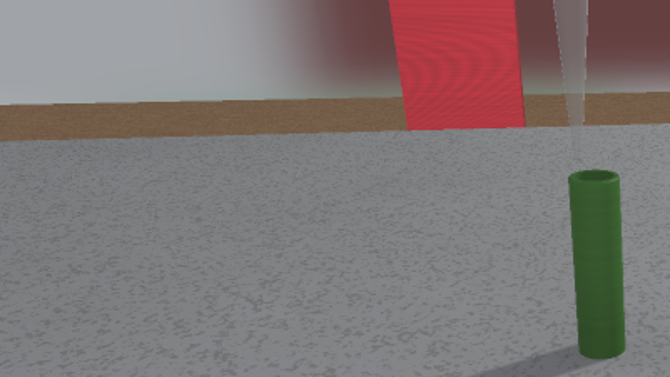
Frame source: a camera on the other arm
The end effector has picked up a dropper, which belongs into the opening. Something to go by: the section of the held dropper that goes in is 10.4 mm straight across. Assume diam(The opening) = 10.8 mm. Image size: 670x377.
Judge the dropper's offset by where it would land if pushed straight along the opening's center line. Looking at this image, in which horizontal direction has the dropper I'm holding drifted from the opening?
To the left.
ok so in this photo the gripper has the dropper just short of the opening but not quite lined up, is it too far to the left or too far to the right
too far to the left
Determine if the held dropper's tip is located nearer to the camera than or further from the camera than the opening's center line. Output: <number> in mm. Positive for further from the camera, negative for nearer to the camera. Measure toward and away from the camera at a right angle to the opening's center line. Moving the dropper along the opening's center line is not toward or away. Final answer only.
-2
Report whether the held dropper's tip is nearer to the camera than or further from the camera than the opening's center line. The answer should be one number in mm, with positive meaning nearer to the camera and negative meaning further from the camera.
2
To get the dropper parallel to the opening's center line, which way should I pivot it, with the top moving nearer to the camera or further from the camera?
nearer
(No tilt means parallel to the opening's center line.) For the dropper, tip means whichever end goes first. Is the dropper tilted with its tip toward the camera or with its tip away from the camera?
It's tilted 18° with its tip toward the camera.
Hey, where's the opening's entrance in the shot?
(594, 175)
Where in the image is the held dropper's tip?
(578, 159)
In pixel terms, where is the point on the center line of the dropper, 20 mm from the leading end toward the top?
(574, 81)
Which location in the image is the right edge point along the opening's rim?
(614, 175)
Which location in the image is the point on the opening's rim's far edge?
(593, 170)
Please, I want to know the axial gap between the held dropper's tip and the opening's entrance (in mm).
5
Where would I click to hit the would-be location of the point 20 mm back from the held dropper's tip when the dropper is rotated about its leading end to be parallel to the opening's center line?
(573, 81)
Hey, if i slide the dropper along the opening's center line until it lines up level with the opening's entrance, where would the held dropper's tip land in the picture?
(579, 177)
